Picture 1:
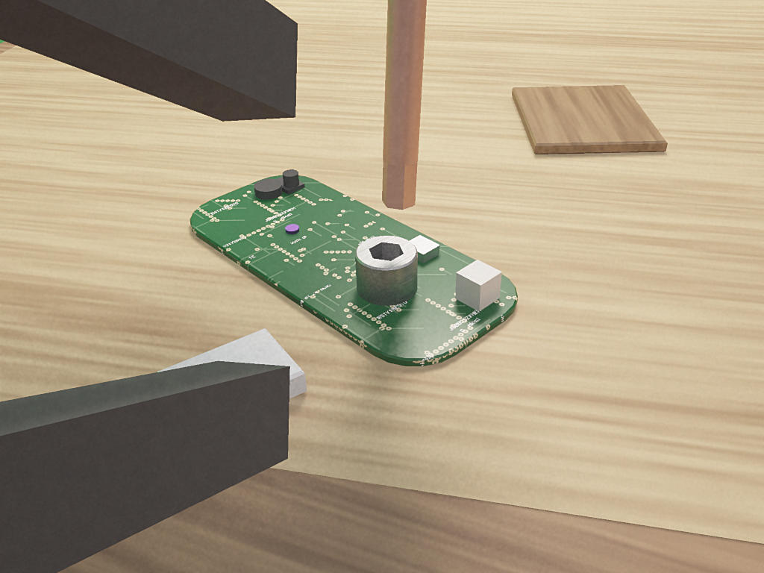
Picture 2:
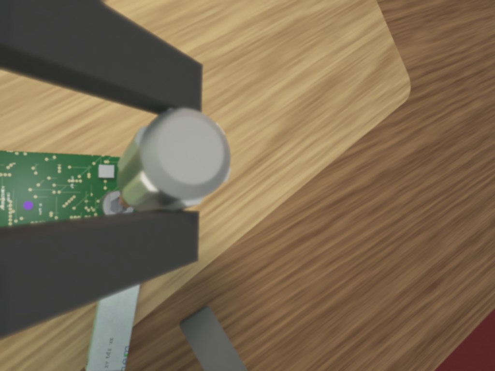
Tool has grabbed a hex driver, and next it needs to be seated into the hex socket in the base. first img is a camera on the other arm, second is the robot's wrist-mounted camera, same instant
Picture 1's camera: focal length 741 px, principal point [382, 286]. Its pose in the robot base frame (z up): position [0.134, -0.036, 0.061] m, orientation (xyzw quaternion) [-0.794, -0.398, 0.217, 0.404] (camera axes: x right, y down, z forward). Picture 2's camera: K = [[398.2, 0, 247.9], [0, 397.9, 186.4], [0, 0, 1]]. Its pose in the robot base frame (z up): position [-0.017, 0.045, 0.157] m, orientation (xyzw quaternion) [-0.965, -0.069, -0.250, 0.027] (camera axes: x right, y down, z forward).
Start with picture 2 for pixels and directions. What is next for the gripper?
Swing the hex driver's back end 3 degrees right and 8 degrees down in the image, pivoting on its tip. Shift the hex driver 1 mm left and 3 mm down in the image. Then push it straight in.
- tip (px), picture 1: [398, 204]
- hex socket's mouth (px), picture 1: [386, 251]
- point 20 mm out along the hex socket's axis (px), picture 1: [384, 170]
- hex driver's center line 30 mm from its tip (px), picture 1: [404, 62]
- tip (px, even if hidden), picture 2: [126, 199]
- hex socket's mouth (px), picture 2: [118, 205]
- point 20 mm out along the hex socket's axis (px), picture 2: [128, 207]
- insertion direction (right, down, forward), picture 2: [-0.49, 0.02, 0.87]
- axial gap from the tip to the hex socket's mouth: 11 mm
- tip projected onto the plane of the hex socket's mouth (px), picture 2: [121, 199]
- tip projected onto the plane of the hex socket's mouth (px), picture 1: [398, 248]

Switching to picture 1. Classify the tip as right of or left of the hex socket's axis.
right

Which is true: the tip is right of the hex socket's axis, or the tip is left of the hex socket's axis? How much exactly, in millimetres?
right, 3 mm
